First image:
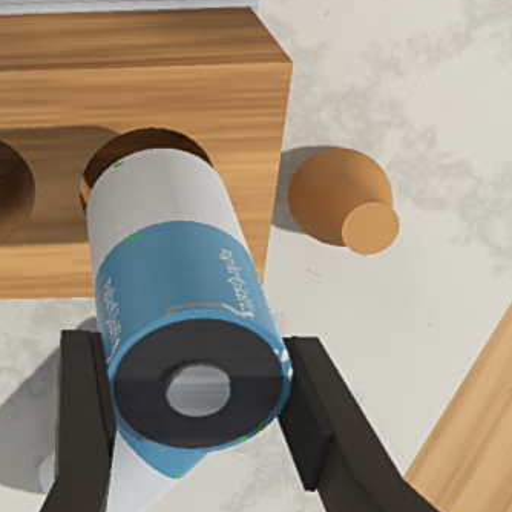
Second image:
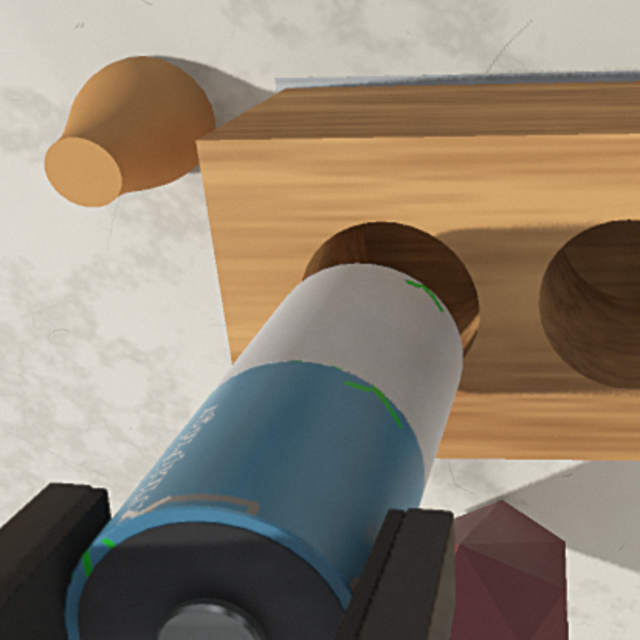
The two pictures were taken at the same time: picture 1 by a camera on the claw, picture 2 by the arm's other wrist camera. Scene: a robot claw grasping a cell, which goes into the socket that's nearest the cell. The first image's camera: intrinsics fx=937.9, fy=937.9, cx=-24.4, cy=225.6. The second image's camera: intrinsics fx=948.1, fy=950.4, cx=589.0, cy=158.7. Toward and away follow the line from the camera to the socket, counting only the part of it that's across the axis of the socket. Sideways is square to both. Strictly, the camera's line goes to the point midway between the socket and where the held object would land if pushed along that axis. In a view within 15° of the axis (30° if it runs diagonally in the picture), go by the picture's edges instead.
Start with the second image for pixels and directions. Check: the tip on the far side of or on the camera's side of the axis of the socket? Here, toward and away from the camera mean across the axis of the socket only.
Far side
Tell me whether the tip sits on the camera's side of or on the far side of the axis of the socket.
Far side
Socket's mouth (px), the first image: (147, 189)
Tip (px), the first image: (156, 210)
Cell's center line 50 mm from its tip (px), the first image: (197, 386)
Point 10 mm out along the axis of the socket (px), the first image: (154, 214)
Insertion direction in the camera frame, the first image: [0.01, -0.51, 0.86]
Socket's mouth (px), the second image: (389, 306)
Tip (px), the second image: (367, 351)
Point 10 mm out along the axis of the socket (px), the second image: (369, 339)
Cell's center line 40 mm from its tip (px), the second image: (258, 557)
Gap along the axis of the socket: 10.9 mm
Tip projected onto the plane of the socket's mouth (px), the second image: (389, 315)
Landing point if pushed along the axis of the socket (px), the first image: (148, 183)
